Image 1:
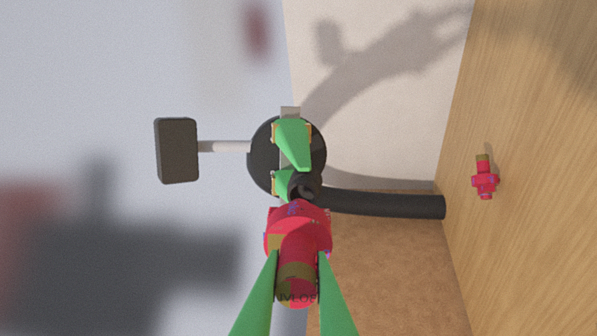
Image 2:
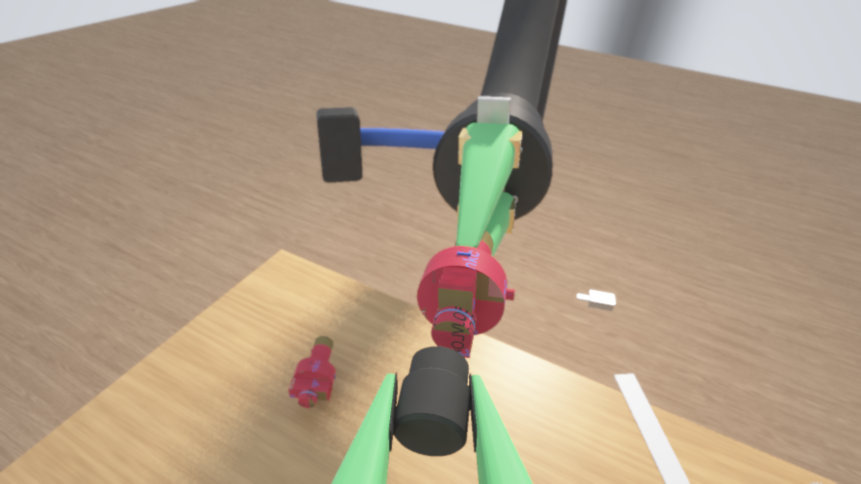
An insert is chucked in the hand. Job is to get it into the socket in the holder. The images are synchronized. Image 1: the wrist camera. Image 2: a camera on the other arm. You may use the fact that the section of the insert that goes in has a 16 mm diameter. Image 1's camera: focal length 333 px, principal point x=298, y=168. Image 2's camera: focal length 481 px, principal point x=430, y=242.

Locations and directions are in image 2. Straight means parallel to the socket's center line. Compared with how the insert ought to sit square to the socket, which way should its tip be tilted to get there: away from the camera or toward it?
Away from the camera
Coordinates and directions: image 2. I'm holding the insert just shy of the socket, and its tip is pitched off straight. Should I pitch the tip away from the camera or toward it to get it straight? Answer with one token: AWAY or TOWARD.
AWAY
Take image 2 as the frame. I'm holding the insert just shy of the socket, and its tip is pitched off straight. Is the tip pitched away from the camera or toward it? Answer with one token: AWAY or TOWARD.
TOWARD
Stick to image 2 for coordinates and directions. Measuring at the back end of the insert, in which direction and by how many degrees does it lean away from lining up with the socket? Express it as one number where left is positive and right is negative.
-4°
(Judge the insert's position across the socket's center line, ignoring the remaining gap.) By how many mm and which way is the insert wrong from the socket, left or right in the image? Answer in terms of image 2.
2 mm right
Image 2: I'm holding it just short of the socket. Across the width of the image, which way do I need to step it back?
To the left.
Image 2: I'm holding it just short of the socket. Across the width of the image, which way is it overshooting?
To the right.
